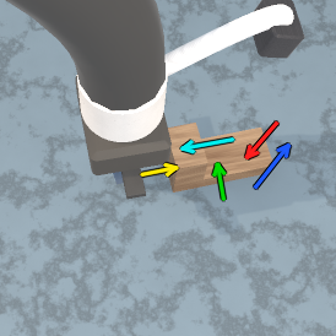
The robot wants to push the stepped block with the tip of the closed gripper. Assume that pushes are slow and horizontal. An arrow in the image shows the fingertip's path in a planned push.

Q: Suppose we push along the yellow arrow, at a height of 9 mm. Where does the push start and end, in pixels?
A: From (142, 174) to (176, 167)

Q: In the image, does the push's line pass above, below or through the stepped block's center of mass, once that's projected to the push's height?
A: Through it

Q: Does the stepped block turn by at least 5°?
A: No
